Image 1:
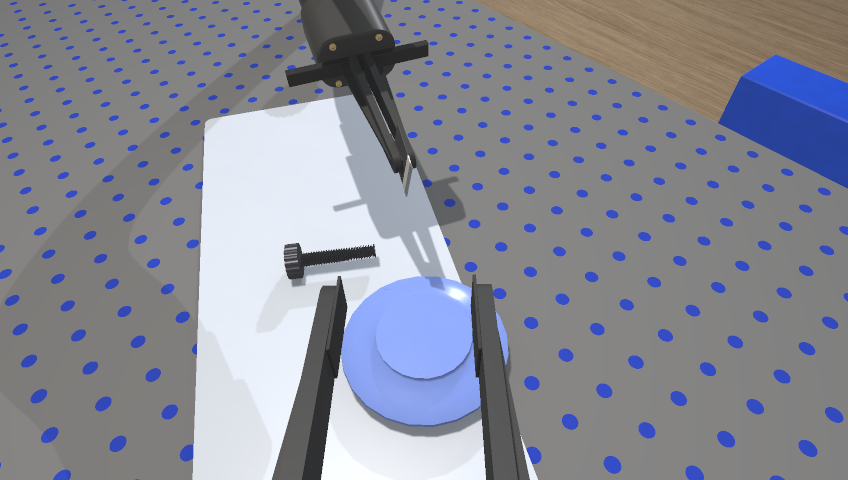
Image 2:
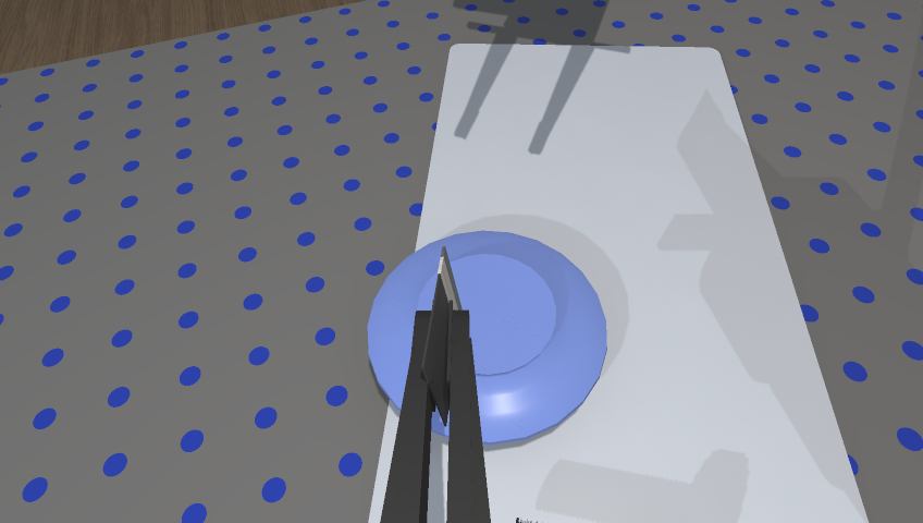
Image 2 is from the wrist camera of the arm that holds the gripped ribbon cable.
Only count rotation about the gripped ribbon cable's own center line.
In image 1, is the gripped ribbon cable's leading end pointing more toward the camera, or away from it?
toward

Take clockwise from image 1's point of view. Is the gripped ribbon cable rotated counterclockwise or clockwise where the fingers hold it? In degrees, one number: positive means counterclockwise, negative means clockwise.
-9

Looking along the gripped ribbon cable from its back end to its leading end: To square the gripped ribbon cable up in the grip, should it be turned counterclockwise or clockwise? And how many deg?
clockwise, 9°

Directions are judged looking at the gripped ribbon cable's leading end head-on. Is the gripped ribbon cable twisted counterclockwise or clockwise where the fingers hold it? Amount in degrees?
clockwise, 9°
